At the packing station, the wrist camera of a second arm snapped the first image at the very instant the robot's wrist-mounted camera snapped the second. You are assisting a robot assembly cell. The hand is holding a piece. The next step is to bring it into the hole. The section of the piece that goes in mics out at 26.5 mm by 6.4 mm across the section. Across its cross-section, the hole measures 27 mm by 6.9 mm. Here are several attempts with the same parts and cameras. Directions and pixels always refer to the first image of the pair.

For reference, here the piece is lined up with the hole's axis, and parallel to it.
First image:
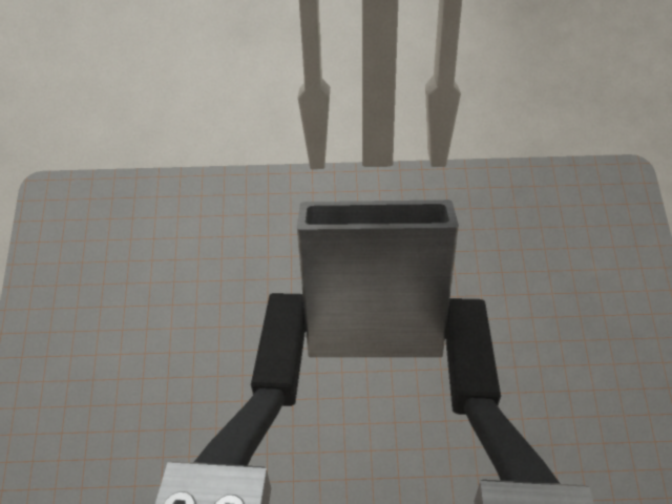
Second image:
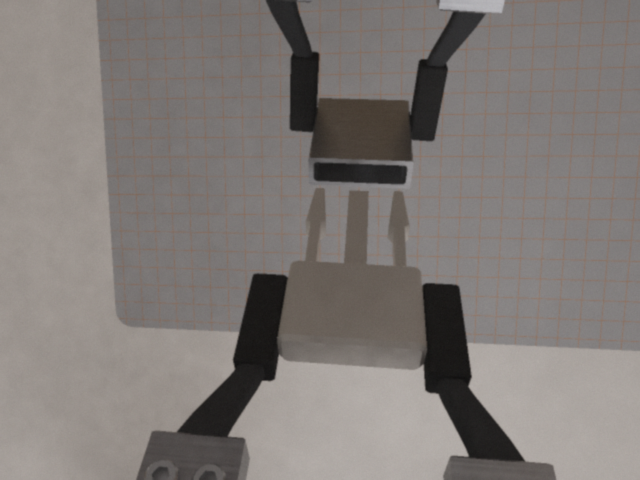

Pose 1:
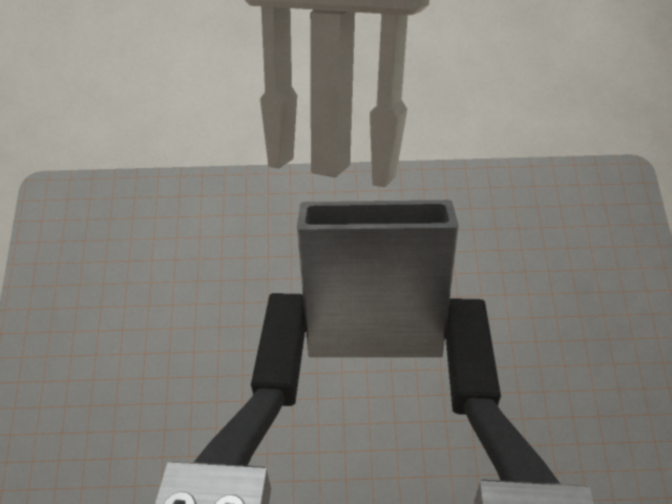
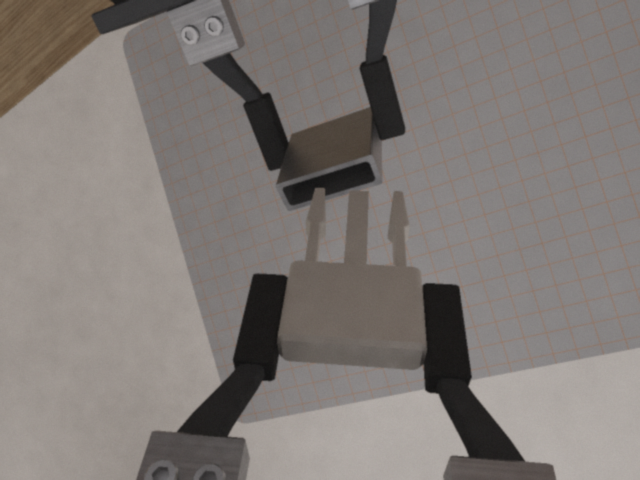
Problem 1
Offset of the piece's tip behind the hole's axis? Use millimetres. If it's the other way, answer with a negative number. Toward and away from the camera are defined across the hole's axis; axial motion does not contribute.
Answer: 2.9

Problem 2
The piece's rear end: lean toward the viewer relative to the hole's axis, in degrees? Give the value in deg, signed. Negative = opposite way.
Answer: -7.0

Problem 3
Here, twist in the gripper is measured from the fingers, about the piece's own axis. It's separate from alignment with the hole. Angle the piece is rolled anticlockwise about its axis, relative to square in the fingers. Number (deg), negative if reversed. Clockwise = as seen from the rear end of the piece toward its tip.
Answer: 0.0

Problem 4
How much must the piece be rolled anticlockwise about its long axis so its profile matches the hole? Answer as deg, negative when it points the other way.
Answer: 22.0

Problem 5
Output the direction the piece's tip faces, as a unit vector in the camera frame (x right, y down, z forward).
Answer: [-0.01, 0.87, 0.49]

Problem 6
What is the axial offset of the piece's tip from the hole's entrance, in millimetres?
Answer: 7.9

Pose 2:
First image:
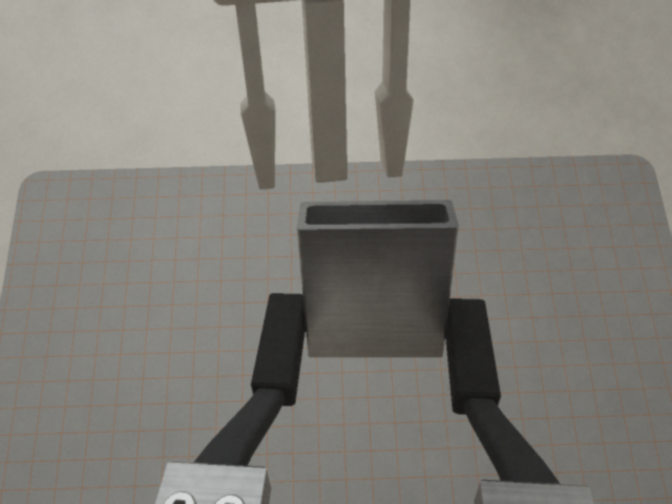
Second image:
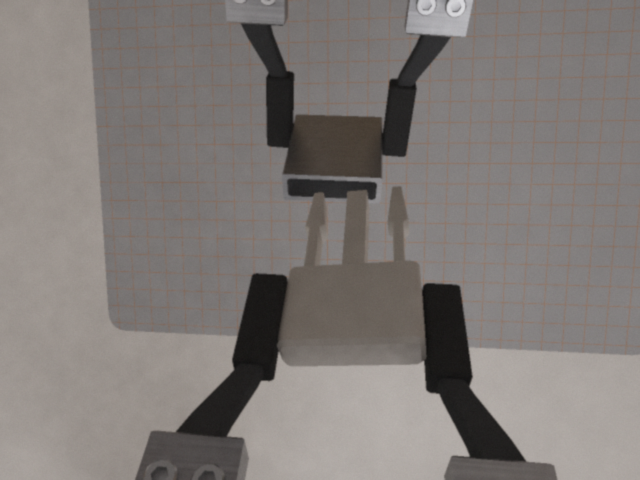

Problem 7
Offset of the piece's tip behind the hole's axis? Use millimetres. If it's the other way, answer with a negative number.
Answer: -7.1

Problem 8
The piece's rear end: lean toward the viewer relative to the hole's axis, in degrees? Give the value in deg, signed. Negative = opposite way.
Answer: 0.0

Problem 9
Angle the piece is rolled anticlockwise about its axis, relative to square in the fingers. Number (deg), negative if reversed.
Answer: 8.9

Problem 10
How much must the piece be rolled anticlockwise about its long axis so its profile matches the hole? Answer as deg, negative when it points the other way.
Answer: -8.9

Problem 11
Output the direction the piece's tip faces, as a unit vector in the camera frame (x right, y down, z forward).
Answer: [0.04, 0.81, 0.59]

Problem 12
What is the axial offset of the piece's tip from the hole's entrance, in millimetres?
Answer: 12.7

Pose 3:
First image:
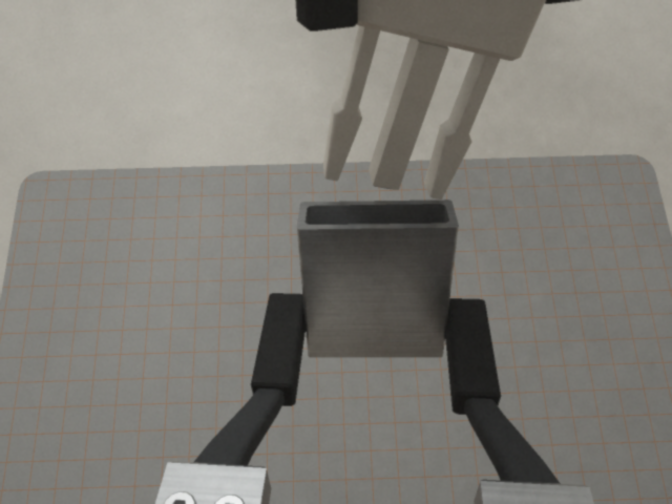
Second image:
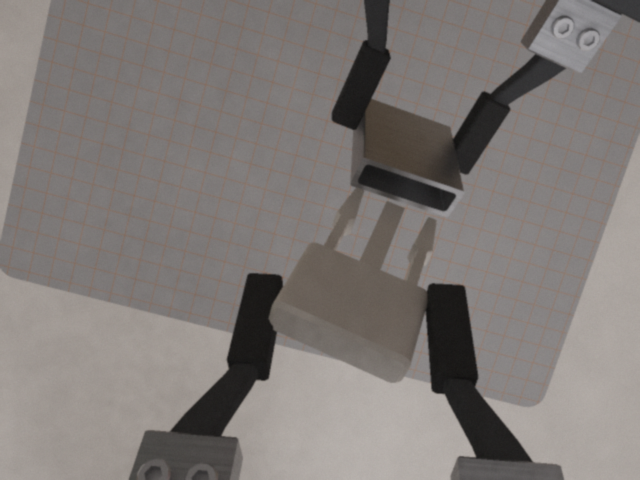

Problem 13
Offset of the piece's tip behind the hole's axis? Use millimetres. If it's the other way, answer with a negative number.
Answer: 6.6

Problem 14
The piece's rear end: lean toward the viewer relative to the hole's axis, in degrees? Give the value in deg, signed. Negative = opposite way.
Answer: -1.8

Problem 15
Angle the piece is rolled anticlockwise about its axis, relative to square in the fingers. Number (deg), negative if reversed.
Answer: -14.4

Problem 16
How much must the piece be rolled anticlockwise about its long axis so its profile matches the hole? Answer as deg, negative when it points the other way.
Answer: -5.9

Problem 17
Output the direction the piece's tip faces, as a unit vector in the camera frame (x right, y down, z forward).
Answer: [-0.23, 0.79, 0.57]

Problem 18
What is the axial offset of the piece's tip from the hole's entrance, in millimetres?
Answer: 3.4
